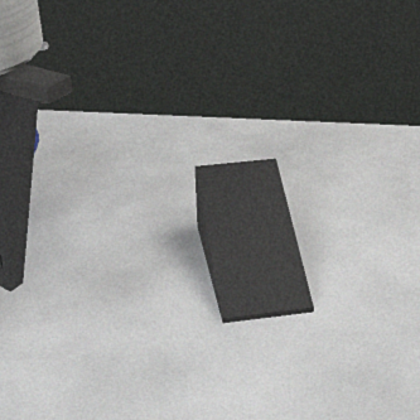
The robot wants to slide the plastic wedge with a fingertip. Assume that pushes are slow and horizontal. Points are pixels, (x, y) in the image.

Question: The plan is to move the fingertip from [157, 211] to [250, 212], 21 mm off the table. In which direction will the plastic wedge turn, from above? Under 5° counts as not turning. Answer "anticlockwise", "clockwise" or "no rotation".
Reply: clockwise
